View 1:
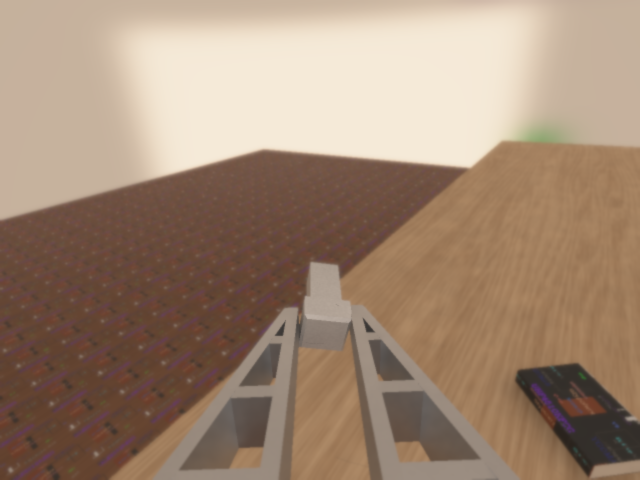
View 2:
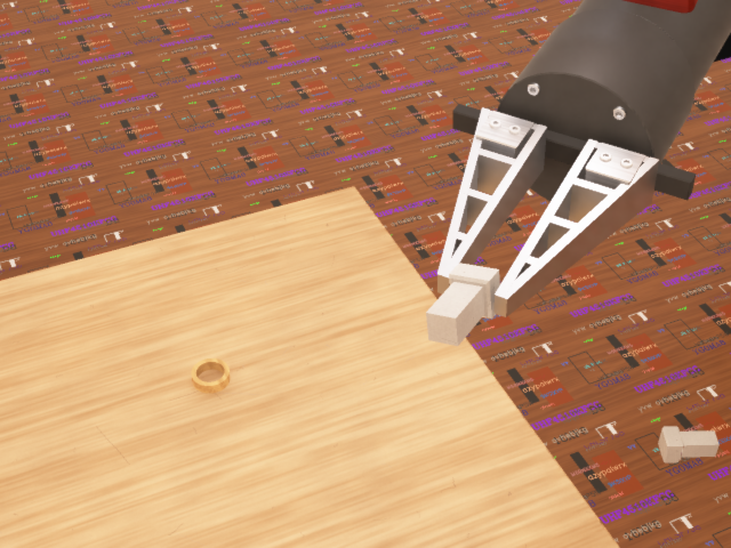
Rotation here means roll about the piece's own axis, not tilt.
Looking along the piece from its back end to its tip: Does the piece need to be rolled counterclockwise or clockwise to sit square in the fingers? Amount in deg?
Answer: Counterclockwise, 11.3°
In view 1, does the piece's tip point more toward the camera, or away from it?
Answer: Away
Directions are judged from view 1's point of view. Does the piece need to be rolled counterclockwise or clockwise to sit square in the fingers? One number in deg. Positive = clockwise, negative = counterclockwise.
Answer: -11.3
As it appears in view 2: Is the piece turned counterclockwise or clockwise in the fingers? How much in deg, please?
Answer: Counterclockwise, 11.3°
